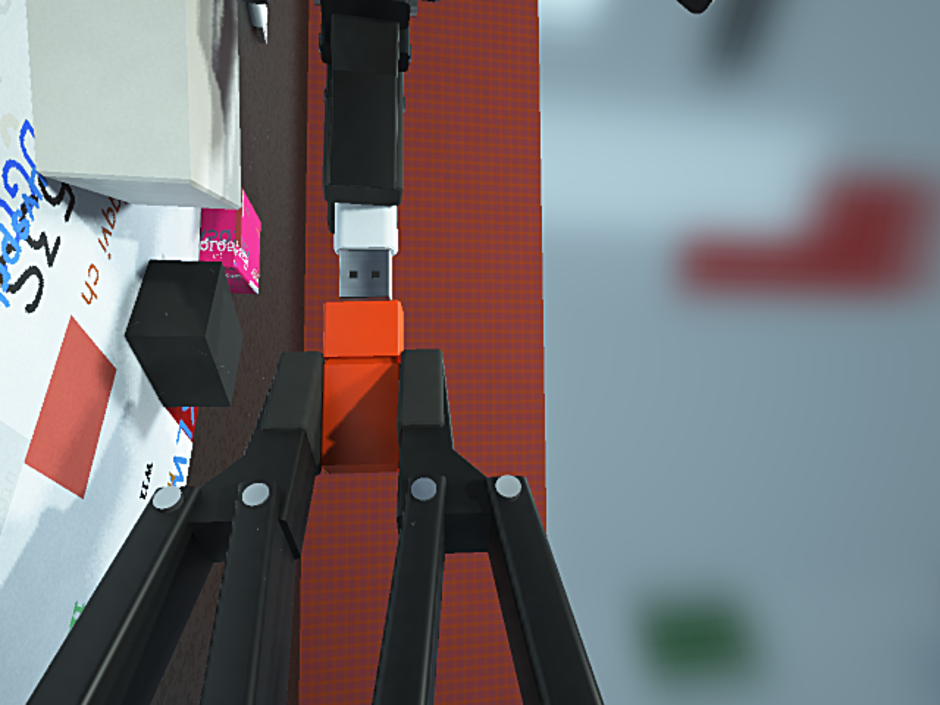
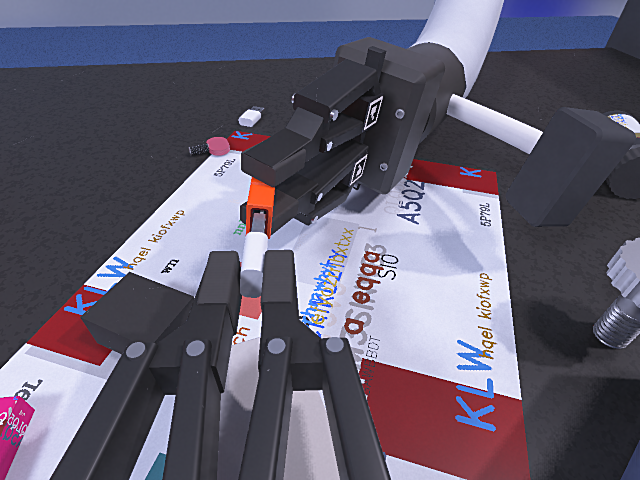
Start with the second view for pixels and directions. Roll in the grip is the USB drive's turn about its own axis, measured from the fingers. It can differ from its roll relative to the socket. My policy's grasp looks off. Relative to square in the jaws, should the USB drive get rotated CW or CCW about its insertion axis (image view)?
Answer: CCW
